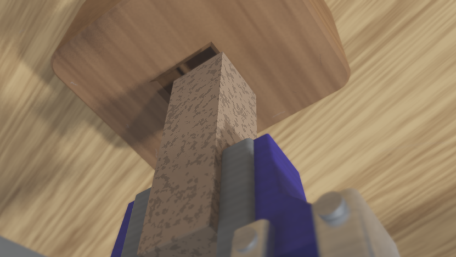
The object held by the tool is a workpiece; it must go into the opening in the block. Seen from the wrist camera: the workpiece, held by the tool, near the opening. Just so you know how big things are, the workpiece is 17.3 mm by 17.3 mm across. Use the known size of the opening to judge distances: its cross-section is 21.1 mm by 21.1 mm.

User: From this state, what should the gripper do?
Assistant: Move the workpiece 3.6 mm left and 7.0 mm to the far side. Then push it straight in.
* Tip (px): [215, 87]
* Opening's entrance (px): [203, 90]
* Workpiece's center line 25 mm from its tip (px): [210, 139]
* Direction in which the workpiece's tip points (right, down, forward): [0.06, -0.65, 0.76]
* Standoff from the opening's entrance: 8.6 mm
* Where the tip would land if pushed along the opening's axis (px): [216, 72]
